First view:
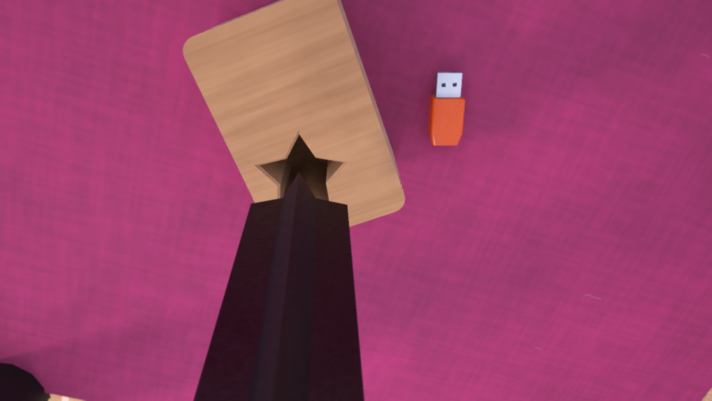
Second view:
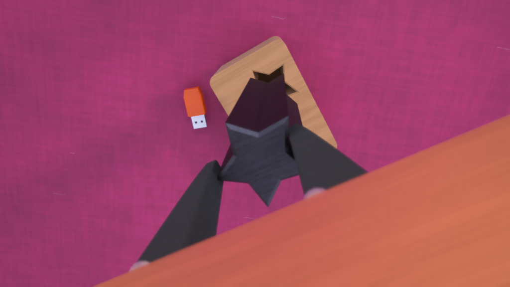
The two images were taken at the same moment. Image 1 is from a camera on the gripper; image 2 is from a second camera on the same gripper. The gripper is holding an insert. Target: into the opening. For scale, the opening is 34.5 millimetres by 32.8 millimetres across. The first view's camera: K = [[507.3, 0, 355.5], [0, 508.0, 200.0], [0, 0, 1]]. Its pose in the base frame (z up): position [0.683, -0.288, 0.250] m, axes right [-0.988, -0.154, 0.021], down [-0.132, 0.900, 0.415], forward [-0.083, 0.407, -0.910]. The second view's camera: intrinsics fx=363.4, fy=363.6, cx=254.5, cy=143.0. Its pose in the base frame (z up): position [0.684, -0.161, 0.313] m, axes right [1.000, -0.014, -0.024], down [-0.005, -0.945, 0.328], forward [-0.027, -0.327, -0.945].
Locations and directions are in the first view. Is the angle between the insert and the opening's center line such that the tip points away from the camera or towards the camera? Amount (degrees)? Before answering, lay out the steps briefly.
If it were straight, the insert would be seen about 27° from end-on
It's seen about 28° from end-on
Its tail end leans 28 - 27 = 1° away from the camera, so its tip points towards the camera
Answer: towards, 1°

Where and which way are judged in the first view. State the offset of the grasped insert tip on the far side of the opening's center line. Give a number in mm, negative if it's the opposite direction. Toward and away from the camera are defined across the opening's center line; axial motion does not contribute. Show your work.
Tip at (299, 216), opening at (302, 177)
Gap along the axis ≈ 34.0 mm
Pushed straight in, it lands at (306, 179)
Its miss has a component of 1.4 px away from the camera
Scale that way ≈ 2.25 px/mm
Offset = 1.4 / 2.25 = 0.6 mm
Answer: 0.6

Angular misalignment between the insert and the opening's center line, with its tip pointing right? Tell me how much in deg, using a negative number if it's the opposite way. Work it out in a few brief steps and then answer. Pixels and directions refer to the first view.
Tip at (299, 216)
50 mm back along its center line: (291, 305)
If it were straight, that would be at (284, 301)
The difference has a component of 7.5 px right
At about 3.84 px/mm, that's 7.5 / 3.84 = 2.0 mm
Its tail end leans asin(2.0 / 50) = 2° that way, so its tip points left
Answer: -2

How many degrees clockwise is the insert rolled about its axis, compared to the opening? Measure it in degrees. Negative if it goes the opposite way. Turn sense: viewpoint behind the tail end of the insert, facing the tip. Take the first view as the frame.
4

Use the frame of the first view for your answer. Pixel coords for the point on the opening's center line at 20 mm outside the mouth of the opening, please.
(298, 197)

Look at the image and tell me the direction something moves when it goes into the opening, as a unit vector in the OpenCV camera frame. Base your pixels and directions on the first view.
[-0.02, -0.41, 0.91]

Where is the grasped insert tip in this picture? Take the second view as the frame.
(269, 97)

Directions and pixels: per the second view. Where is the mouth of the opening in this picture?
(271, 88)

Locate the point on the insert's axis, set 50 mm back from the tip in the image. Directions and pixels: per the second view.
(267, 116)

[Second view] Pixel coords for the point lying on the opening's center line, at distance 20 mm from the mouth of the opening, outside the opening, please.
(272, 94)

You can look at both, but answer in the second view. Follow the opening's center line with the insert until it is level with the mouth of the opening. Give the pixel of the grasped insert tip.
(269, 87)

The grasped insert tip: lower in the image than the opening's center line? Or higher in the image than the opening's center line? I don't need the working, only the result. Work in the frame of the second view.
higher

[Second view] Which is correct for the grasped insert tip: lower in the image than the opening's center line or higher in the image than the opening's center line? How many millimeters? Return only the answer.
higher, 0.7 mm
